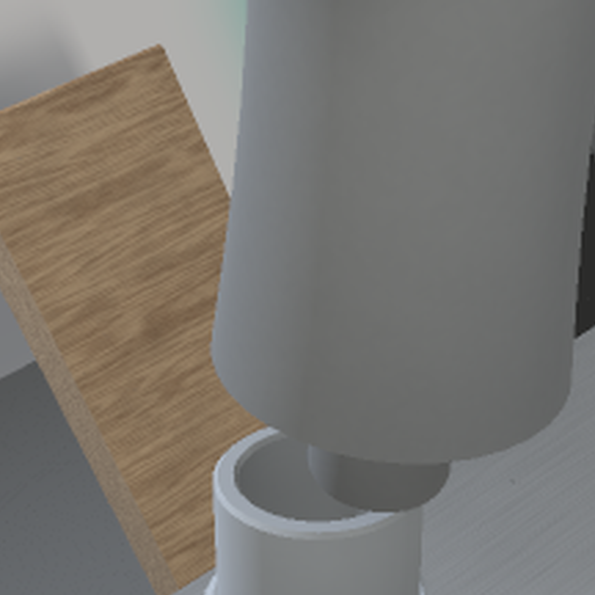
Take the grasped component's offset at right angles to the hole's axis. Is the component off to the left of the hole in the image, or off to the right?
It's off to the right.
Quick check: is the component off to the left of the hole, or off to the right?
It's off to the right.
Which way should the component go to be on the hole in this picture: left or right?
left
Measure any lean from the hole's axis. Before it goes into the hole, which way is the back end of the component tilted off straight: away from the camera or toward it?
The back end is tilted 7.0° toward the camera.
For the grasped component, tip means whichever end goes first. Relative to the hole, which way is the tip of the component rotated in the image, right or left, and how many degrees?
Left, 3.4 degrees
